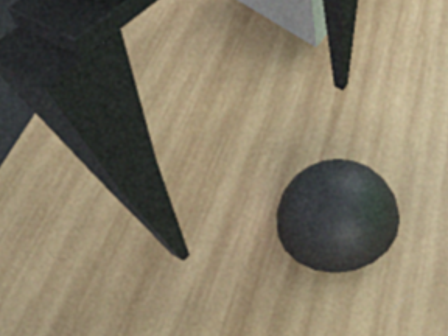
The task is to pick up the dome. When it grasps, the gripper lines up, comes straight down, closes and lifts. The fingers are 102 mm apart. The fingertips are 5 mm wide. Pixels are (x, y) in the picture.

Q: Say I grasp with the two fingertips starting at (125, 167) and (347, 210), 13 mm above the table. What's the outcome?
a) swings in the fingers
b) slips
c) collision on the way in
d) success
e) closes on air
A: c
